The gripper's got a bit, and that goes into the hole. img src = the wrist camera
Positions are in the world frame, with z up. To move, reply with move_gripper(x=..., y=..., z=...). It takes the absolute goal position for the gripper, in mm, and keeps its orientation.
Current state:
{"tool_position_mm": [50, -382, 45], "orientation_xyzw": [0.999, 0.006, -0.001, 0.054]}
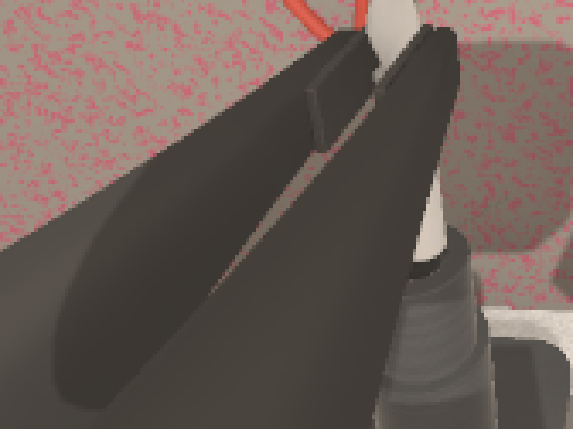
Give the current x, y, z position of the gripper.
[50, -382, 45]
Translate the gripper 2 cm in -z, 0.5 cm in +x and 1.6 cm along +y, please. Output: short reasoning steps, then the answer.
Now at [50, -382, 45]
Move by [5, 16, -20]
x: 50 + 5 = 55
y: -382 + 16 = -366
z: 45 - 20 = 25
Answer: move_gripper(x=55, y=-366, z=25)
